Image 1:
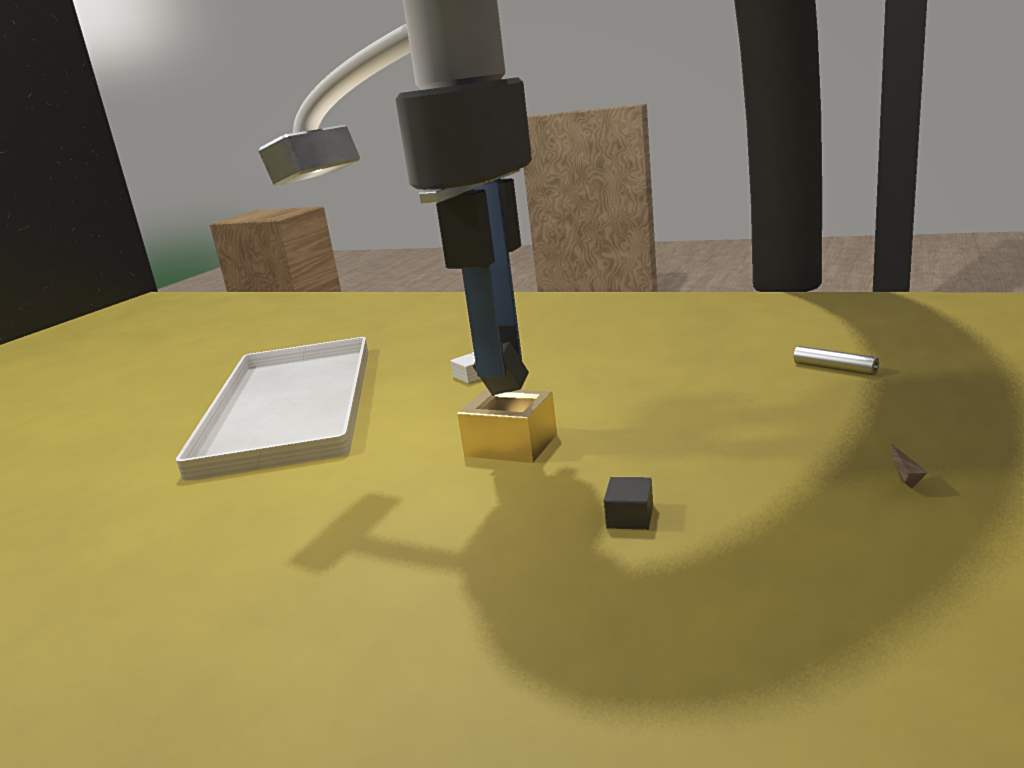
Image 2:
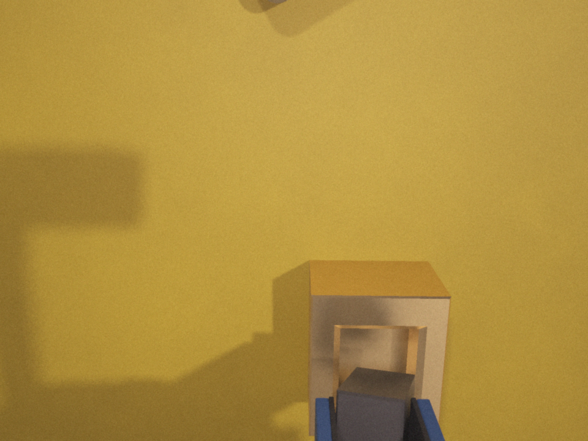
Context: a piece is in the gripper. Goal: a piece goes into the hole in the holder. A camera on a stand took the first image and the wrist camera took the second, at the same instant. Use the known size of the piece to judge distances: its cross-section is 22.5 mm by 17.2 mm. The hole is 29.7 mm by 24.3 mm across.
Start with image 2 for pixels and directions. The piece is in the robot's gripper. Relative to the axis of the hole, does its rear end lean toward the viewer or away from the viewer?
Toward
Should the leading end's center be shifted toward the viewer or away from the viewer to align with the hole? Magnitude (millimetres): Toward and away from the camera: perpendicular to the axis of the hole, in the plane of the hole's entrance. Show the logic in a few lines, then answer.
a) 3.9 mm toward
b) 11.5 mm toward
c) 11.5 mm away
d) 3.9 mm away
Image 2: leading end at [383, 408], hole at [378, 374]
Image 1: leading end at [511, 384], hole at [507, 401]
Let g be the gap along the axis, d the offset away from image 2's camera, and s the offset to the right in image 2
s ≈ -0.7 mm
In image 2 it looks 9.6 mm out along the axis: 0.53 g + 0.85 d = 9.6
In image 1 it looks 10.5 mm out along the axis: 0.93 g - 0.08 d + 0.37 s = 10.5
Solving: g = 11.9 mm, d = 3.9 mm
Answer: a
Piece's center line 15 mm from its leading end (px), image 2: [375, 425]
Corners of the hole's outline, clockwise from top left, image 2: [340, 331], [420, 332], [413, 416], [337, 415]
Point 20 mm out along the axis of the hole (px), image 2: [387, 413]
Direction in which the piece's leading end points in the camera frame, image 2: [0.30, 0.02, 0.95]
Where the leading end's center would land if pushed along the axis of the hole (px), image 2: [378, 385]
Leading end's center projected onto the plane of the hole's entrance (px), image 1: [513, 401]
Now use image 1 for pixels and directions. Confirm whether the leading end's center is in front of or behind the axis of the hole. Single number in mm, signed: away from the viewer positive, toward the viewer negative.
-1.6
